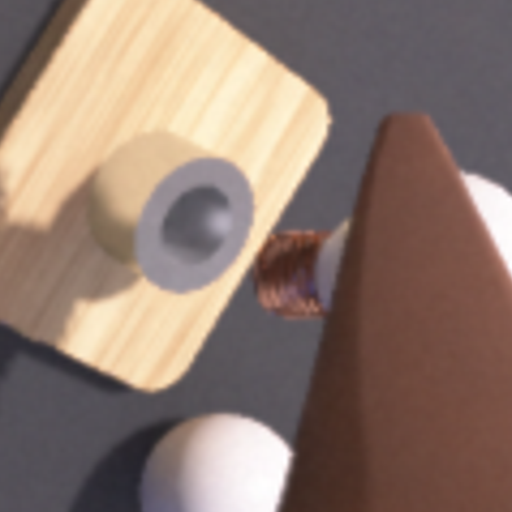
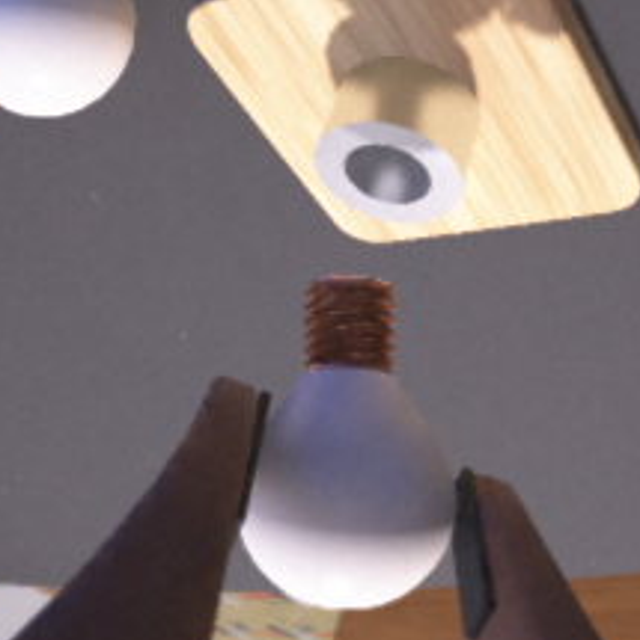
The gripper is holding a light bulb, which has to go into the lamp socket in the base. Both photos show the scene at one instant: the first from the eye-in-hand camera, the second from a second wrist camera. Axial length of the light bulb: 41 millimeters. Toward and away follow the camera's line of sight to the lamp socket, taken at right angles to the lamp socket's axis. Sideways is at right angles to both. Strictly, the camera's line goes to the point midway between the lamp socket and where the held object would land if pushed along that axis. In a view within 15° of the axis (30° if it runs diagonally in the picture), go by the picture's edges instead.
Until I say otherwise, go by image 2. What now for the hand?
Tilt the light bulb's back end 16 degrees left and 15 degrees closer to the camera, pivoting on its leading end. Then push it straight in.
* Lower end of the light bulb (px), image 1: [279, 274]
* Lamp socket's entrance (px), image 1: [196, 226]
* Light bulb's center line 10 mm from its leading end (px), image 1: [334, 275]
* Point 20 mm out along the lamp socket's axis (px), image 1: [280, 275]
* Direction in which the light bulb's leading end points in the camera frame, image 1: [-0.76, 0.04, 0.65]
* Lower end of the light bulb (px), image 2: [350, 288]
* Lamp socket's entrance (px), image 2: [387, 175]
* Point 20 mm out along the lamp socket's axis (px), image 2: [349, 290]
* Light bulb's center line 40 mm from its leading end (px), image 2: [345, 598]
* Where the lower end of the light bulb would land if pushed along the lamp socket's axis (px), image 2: [387, 175]
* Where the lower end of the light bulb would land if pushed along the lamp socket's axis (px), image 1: [197, 225]
